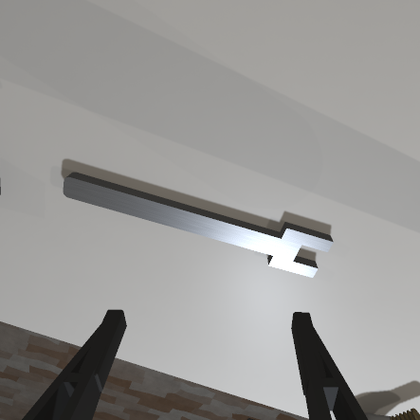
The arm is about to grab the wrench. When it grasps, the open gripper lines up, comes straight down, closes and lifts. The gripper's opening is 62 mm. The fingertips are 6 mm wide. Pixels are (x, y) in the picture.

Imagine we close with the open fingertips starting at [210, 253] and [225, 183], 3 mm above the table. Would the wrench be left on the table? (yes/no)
no
